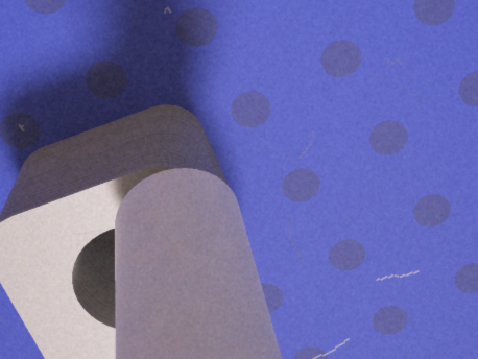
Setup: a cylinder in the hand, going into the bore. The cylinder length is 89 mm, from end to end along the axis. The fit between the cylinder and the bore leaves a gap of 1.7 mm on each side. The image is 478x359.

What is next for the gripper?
Swing the cylinder's back end 7° left, pivoting on its tip. Move the cylinder 9.6 mm left and 25.4 mm away from the camera. Then guide it straight in.
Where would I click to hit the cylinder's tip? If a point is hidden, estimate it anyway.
(178, 222)
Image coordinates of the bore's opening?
(136, 279)
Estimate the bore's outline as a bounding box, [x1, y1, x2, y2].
[71, 224, 200, 331]
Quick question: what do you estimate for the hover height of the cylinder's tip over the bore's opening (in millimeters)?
8.6 mm
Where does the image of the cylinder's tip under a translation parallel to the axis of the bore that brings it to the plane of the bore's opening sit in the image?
(179, 201)
